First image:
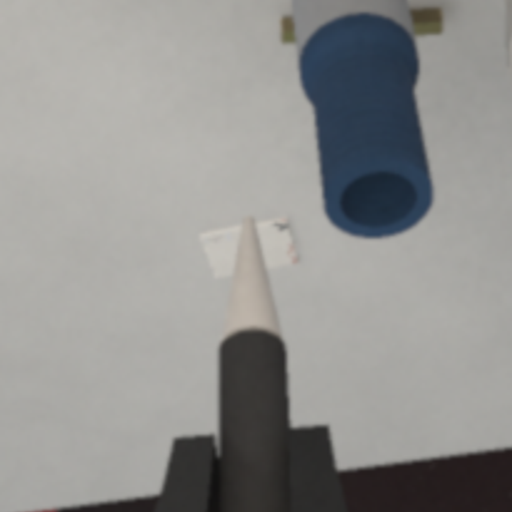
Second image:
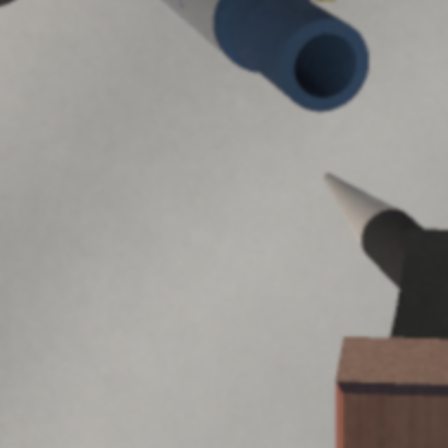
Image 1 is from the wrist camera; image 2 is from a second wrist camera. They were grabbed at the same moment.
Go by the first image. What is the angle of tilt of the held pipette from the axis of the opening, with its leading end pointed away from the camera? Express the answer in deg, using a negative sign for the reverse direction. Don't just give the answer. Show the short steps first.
Leading end at (248,220)
50 mm back along its center line: (254,436)
If it were straight, that would be at (258,435)
The difference has a component of 0.8 px farther from the camera
At about 3.55 px/mm, that's 0.8 / 3.55 = 0.2 mm
Its back end leans asin(0.2 / 50) = 0° that way
=> 0
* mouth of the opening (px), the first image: (378,200)
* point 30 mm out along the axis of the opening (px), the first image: (396,318)
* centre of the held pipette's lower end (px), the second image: (327,177)
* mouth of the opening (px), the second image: (325,66)
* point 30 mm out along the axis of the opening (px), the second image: (382,106)
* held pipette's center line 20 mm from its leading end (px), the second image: (363,211)
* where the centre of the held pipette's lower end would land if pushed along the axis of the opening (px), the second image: (322,172)
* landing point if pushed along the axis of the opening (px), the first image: (248,207)
